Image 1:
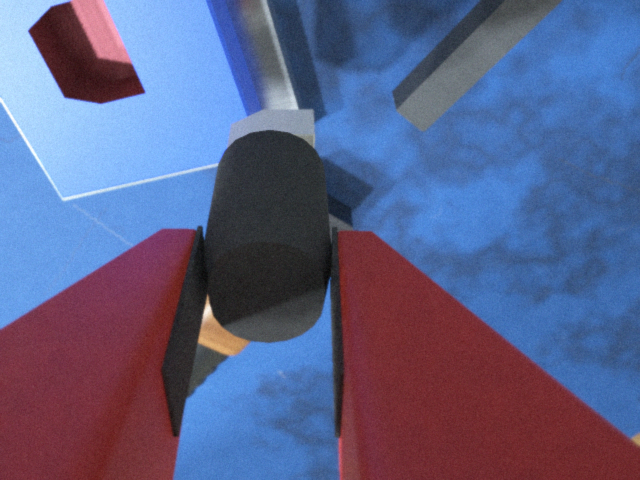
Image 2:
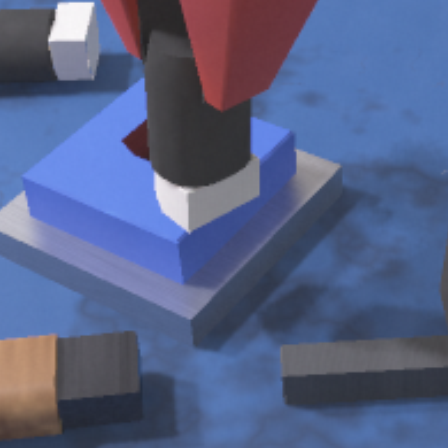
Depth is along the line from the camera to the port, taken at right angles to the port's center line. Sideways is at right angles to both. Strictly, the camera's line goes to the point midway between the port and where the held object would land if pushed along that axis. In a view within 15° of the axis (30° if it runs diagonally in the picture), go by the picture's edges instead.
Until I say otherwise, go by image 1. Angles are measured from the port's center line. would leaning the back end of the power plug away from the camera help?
yes
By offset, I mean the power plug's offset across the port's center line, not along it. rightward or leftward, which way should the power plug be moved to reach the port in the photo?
leftward
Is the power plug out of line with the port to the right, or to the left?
right
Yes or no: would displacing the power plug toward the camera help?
Yes
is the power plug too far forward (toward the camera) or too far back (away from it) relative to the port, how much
too far back, 1 mm
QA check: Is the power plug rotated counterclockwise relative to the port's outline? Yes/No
No
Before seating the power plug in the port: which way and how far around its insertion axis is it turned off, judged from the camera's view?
clockwise 15°
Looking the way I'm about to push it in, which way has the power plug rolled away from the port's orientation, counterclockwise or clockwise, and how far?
Clockwise, 15°.
